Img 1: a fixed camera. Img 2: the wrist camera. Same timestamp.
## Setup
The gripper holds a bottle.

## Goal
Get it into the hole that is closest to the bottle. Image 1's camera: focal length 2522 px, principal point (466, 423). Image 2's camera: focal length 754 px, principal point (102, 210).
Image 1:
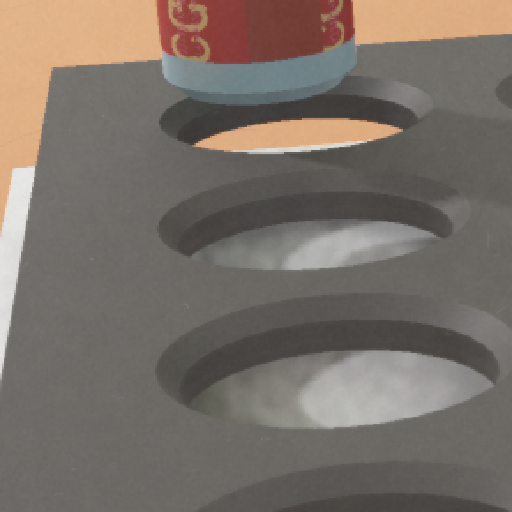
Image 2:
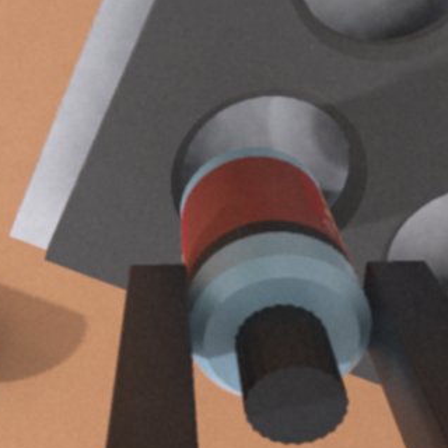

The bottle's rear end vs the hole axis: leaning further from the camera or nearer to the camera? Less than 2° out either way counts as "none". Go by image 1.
none
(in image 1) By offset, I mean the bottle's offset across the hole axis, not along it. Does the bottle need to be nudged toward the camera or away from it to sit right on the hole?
Toward it
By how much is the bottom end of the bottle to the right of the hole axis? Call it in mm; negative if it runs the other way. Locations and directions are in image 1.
-4.0
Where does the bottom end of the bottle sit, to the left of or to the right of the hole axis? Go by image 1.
left
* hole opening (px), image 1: (296, 111)
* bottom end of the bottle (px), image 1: (261, 82)
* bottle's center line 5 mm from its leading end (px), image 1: (258, 43)
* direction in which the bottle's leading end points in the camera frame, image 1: [0.05, 0.92, 0.39]
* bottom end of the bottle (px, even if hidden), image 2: (249, 205)
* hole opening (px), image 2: (267, 181)
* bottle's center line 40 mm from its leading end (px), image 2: (283, 353)
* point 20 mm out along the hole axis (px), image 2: (285, 239)
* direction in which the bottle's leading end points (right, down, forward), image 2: [0.06, -0.47, 0.88]
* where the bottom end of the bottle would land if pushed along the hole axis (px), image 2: (247, 196)
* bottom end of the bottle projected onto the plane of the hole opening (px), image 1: (263, 109)
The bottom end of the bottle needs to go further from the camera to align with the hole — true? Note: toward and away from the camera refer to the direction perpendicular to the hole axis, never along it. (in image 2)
no
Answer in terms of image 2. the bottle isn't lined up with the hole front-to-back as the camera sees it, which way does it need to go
forward, toward the camera
